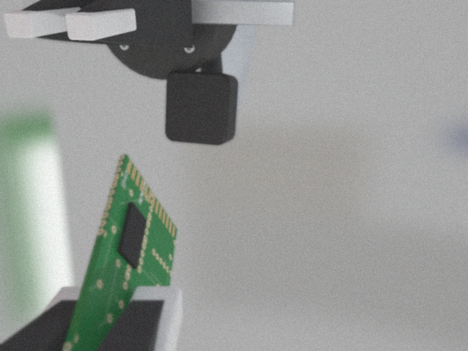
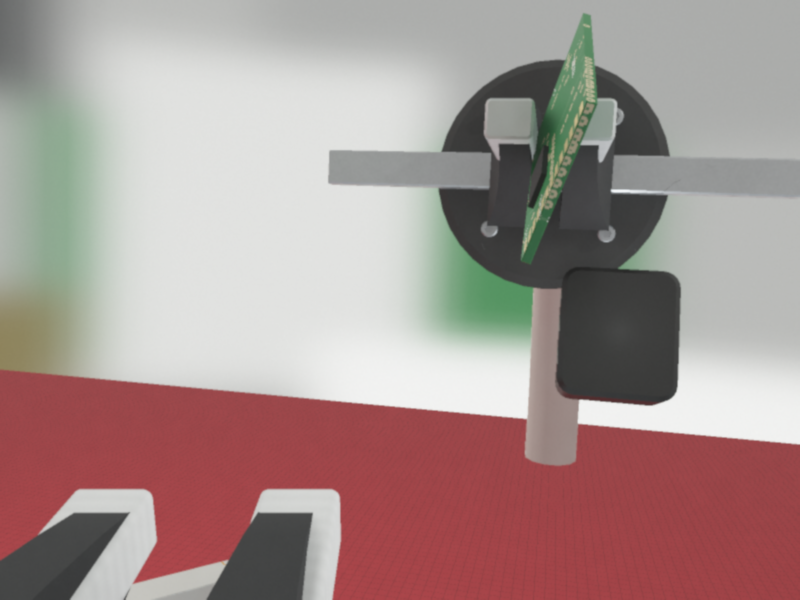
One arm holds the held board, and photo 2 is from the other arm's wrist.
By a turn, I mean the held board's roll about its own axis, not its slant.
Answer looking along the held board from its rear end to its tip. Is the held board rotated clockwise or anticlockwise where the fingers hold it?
Anticlockwise
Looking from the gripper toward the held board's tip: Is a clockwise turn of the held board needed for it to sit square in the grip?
Yes
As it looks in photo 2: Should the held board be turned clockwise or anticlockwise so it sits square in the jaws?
Anticlockwise
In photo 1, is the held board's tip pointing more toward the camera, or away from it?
Away
